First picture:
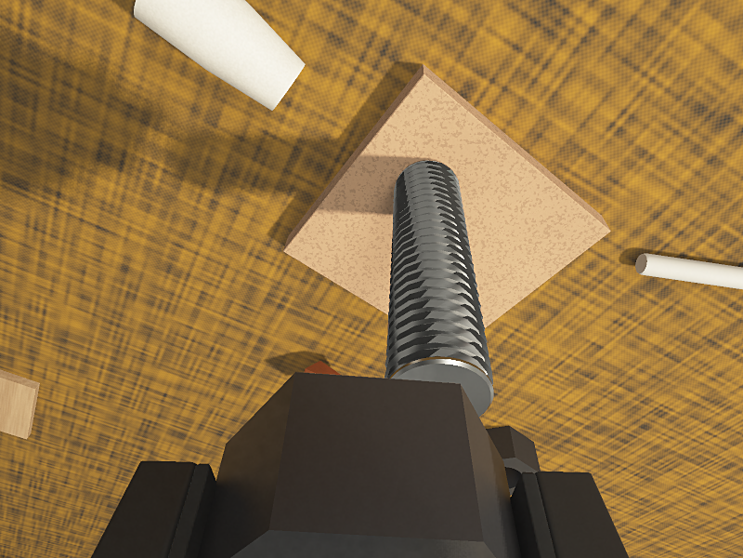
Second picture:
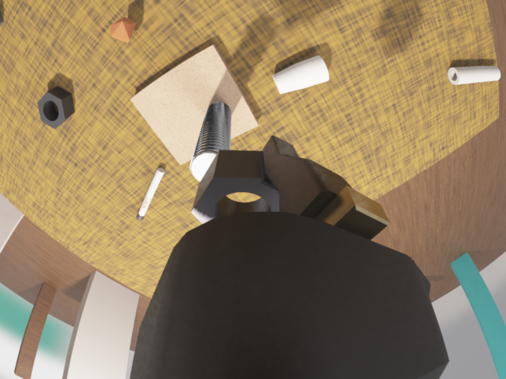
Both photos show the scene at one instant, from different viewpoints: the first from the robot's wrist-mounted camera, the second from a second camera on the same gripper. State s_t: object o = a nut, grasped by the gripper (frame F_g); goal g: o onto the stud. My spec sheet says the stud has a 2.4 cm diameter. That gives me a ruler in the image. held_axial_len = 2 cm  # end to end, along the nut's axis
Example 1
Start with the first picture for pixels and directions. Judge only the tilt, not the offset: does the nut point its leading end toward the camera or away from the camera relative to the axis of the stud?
Toward

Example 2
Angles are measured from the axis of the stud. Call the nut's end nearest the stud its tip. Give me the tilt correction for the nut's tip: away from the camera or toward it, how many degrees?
Away from the camera, 2.9°

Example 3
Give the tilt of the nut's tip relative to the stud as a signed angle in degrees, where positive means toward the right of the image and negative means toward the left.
-2.4°

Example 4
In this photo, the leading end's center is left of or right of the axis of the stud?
Left

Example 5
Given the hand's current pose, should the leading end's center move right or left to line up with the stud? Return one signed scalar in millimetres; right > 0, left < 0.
13.2

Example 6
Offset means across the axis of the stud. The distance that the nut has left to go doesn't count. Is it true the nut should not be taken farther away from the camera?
No

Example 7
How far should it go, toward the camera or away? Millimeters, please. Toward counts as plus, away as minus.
-15.2 mm

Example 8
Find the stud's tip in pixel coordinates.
(439, 398)

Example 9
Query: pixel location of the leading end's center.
(366, 451)

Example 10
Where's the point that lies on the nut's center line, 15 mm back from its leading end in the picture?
(363, 552)

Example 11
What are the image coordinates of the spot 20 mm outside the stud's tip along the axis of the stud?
(444, 487)

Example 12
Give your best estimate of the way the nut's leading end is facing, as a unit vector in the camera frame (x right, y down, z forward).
[0.02, -0.66, 0.75]

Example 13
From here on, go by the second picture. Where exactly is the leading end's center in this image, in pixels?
(244, 184)

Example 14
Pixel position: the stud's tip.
(209, 169)

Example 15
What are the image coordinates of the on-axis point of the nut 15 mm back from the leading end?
(243, 205)

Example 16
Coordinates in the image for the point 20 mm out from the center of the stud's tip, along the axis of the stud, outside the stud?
(206, 191)

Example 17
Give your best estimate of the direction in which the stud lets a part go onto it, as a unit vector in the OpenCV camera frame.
[-0.06, -0.63, 0.78]

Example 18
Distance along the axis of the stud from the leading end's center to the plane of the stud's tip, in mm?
22.8 mm

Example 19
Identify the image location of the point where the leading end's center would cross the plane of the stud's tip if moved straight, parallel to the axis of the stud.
(242, 159)

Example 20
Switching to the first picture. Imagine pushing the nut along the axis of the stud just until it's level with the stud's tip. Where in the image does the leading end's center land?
(374, 347)

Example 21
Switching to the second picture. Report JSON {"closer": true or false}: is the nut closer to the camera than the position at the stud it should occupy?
{"closer": true}

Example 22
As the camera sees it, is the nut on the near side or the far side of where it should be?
the near side

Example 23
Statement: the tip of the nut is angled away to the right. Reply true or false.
true

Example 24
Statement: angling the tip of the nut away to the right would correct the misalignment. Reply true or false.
false
